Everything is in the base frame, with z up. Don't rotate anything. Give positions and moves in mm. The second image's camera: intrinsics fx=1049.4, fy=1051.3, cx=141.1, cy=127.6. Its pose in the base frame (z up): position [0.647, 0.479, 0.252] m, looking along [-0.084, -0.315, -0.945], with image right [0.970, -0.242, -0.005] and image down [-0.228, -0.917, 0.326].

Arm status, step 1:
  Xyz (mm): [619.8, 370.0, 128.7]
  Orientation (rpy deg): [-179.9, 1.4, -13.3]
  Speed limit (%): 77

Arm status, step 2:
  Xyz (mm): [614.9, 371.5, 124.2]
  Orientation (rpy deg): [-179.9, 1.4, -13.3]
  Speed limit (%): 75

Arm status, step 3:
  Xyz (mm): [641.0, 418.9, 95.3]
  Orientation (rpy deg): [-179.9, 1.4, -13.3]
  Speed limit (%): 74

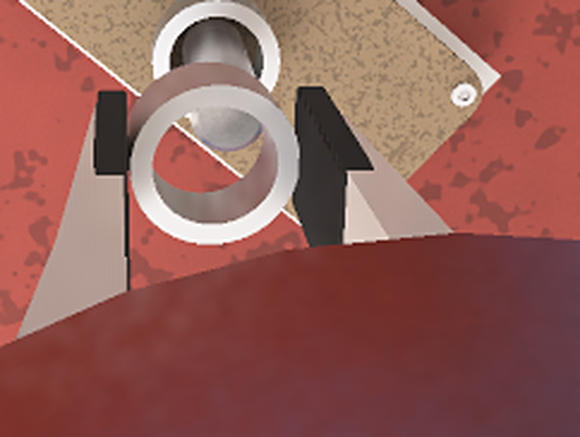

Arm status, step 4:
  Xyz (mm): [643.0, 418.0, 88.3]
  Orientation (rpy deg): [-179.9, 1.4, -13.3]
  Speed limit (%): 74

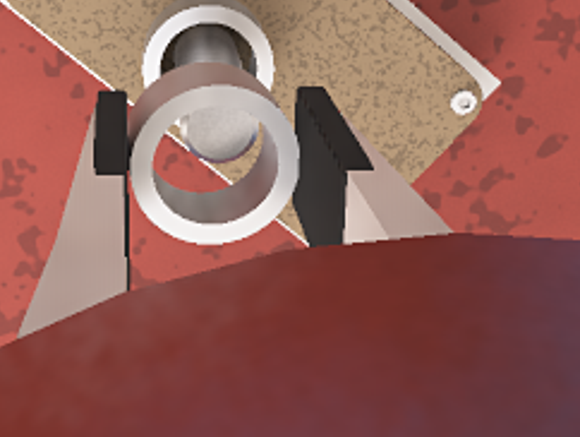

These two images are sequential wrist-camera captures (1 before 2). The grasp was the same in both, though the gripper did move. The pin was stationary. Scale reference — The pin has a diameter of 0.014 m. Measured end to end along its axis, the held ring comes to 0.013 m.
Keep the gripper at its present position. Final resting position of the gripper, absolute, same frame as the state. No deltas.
[643.0, 418.0, 88.3]

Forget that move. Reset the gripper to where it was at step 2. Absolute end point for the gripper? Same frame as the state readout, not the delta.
[614.9, 371.5, 124.2]
